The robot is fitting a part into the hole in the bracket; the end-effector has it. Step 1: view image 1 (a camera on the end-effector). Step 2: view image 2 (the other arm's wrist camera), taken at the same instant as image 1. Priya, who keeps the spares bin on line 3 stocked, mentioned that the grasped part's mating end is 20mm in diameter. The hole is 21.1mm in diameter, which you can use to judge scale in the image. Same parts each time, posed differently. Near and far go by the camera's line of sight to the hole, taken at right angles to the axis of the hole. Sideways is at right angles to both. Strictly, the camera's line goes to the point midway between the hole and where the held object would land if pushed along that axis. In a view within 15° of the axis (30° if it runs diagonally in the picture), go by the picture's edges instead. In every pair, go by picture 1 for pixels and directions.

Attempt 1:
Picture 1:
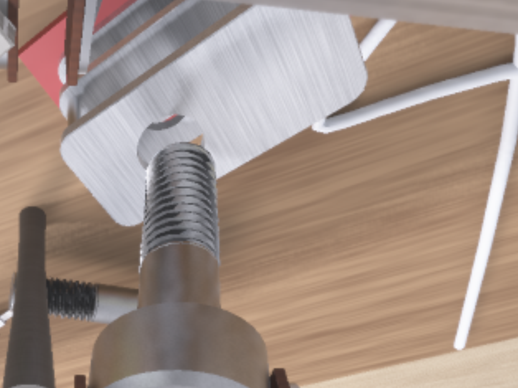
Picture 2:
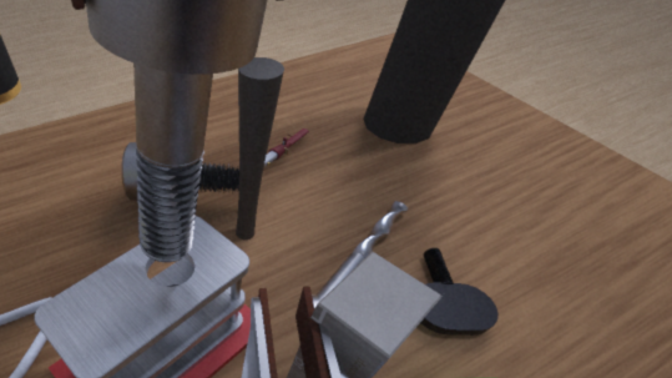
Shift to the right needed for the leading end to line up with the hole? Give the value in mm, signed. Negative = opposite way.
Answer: -1.4
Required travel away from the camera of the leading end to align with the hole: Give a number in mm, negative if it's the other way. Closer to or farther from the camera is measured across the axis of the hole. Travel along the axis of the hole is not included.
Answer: 4.1
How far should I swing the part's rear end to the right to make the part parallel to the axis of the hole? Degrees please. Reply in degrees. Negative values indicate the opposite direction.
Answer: 8
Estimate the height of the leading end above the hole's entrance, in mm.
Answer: 18.9 mm

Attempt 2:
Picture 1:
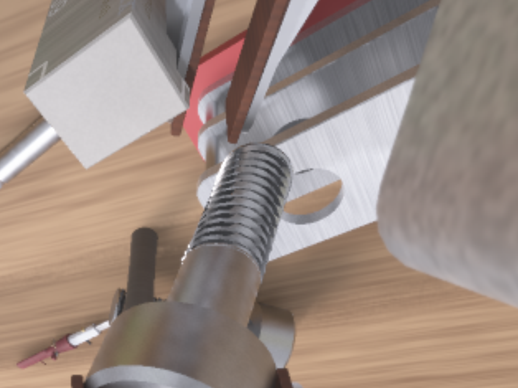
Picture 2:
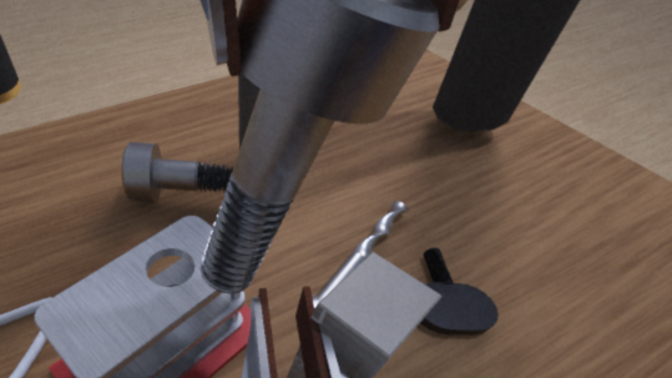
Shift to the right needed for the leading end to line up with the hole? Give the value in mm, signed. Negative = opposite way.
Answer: 12.9
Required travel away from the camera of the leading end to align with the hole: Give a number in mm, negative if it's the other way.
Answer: 24.7
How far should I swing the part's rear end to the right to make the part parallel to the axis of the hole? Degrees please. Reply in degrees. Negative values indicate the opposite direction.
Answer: 15
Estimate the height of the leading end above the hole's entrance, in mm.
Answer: 15.7 mm

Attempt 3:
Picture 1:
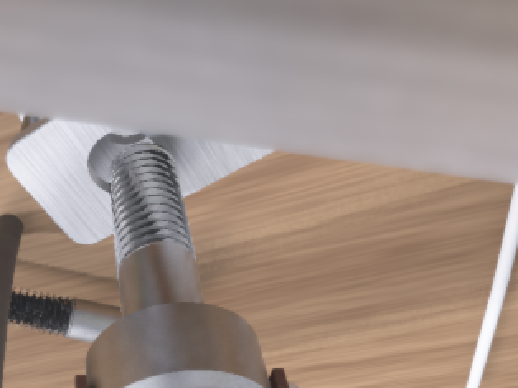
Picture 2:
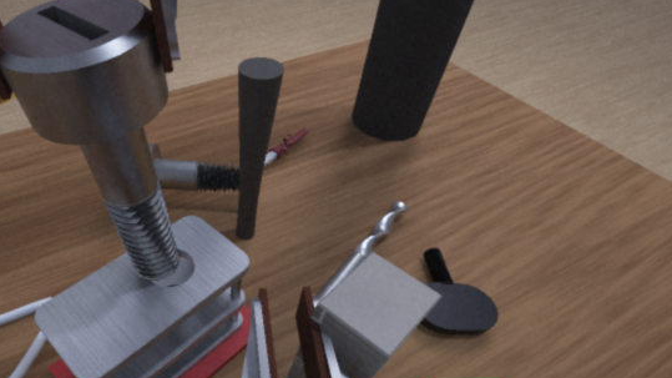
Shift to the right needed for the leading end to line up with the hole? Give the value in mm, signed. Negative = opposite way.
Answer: -5.2
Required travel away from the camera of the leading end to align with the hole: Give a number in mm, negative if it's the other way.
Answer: -1.9
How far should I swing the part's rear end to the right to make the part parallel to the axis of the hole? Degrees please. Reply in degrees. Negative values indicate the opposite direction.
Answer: -6
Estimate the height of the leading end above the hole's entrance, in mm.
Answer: 1.1 mm
